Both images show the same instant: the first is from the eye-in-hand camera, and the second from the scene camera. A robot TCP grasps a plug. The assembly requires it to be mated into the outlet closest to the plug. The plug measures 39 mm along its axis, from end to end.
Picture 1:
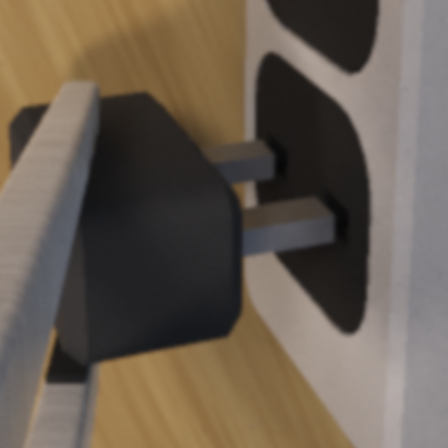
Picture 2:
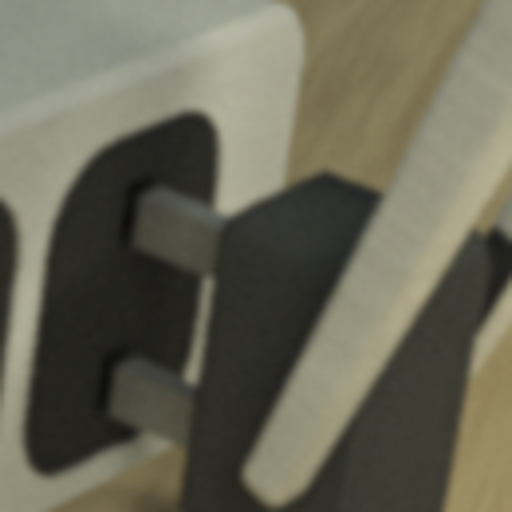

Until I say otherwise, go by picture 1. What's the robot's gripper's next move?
It's lined up and straight, so guide it straight in.
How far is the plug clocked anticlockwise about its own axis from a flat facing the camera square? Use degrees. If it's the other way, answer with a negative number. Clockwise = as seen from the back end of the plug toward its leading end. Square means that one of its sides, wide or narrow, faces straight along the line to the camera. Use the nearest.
-27
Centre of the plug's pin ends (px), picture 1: [296, 186]
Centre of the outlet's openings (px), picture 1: [304, 186]
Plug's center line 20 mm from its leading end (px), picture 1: [167, 206]
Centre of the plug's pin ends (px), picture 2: [131, 300]
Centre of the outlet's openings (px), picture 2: [124, 295]
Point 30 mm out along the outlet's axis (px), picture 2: [342, 390]
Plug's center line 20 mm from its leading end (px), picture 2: [275, 363]
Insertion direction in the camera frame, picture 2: [-0.73, -0.31, 0.62]
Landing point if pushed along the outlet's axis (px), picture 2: [123, 296]
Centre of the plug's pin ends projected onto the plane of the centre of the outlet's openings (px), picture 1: [304, 185]
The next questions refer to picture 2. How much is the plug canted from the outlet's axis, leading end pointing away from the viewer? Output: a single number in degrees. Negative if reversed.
0
